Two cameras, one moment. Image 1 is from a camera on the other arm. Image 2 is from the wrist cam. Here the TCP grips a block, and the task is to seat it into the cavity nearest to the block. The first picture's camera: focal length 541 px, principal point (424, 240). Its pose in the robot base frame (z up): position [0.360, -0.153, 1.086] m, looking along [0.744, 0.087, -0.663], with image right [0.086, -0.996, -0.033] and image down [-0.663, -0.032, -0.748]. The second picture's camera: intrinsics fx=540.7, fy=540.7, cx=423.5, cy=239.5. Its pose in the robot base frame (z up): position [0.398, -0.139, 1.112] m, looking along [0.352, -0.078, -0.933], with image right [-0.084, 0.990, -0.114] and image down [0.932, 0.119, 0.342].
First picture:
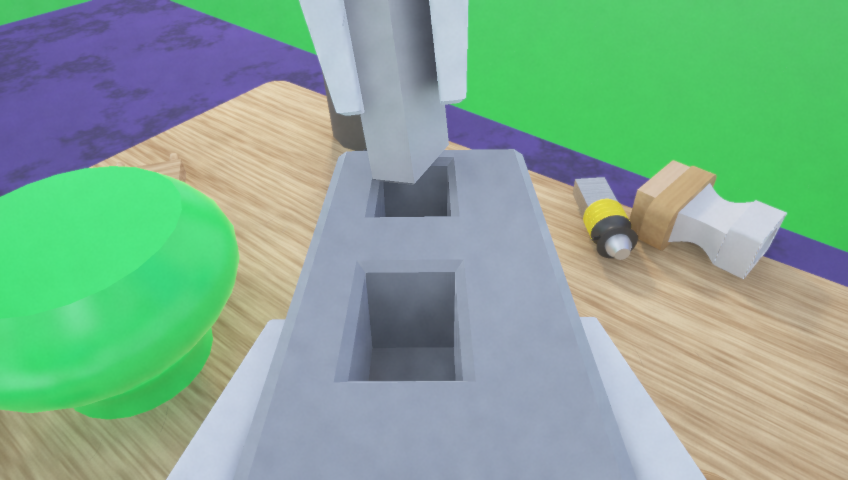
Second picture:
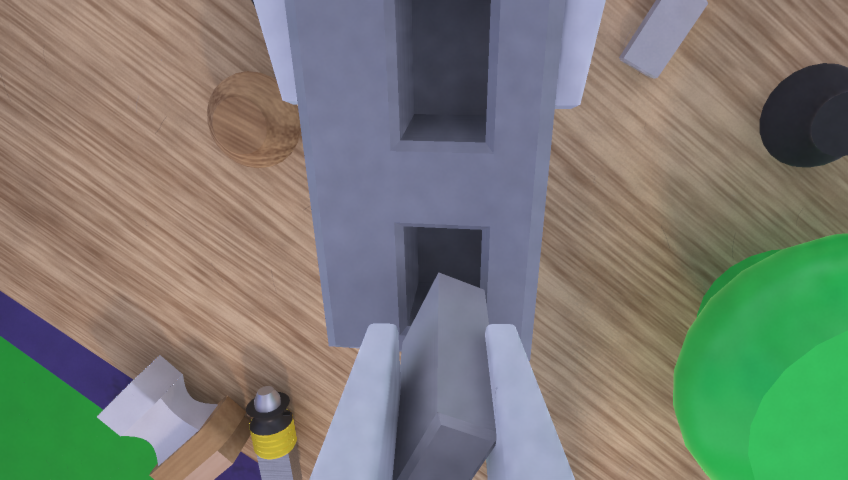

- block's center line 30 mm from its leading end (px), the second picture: (442, 462)
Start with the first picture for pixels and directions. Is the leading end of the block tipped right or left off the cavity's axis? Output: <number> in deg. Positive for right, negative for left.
5.9
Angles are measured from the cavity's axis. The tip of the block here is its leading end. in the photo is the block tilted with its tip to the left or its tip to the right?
right
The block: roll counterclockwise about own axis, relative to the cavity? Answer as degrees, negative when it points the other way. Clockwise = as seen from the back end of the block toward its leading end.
-23.9
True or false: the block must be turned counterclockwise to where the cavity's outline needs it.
True
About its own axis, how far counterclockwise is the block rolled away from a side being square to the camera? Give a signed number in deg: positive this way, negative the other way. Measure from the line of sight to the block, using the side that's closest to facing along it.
-28.8
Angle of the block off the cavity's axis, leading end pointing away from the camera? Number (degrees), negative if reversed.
0.7
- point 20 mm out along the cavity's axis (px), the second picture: (426, 366)
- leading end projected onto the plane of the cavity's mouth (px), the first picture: (413, 171)
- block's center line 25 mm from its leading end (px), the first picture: (392, 21)
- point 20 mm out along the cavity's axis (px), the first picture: (410, 69)
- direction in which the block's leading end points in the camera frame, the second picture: [0.03, -0.46, 0.89]
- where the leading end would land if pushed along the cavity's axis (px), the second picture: (443, 309)
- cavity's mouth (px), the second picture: (441, 284)
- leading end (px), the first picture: (412, 165)
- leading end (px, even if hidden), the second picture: (442, 314)
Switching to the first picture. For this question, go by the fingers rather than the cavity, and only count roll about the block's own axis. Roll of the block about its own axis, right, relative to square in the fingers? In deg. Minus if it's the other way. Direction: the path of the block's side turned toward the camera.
-23.9
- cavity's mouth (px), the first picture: (413, 184)
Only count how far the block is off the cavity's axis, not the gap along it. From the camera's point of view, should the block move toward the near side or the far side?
Toward the near side.
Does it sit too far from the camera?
Yes.
